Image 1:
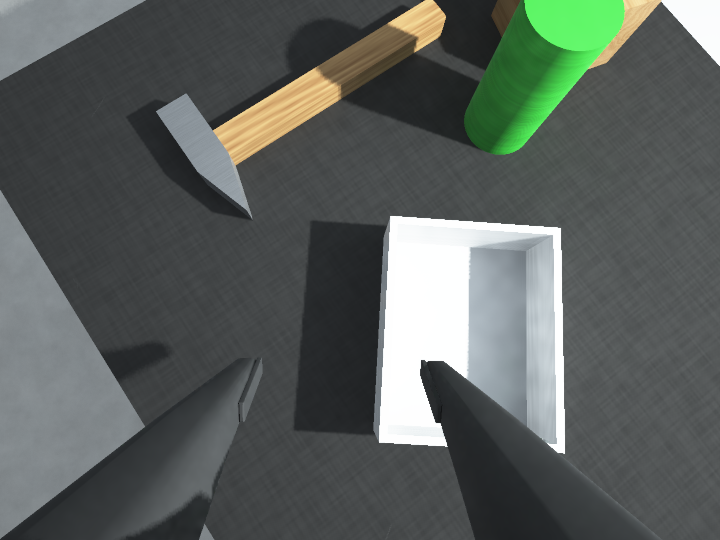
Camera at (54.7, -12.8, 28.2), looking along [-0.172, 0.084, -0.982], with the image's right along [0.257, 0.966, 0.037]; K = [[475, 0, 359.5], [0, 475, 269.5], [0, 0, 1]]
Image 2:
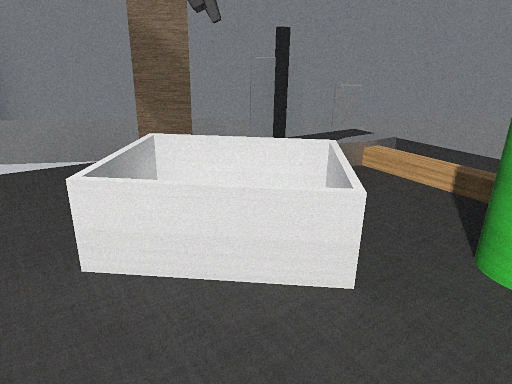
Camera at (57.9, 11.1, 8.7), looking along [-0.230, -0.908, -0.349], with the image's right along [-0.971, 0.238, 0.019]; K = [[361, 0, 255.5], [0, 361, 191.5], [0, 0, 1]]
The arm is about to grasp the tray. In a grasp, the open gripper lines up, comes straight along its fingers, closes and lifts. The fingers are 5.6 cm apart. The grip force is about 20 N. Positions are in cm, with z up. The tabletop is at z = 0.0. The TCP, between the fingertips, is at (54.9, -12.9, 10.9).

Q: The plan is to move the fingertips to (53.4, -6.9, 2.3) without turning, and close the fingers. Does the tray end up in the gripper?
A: No.

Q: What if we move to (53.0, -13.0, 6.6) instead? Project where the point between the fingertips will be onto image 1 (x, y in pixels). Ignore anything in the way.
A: (328, 325)

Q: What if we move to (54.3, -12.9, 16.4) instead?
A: (335, 344)

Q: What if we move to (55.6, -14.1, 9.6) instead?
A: (314, 392)

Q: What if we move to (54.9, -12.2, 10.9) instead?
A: (359, 361)

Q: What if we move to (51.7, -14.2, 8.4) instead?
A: (292, 297)

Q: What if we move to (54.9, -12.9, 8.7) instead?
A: (341, 365)

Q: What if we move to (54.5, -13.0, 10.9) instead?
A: (336, 355)
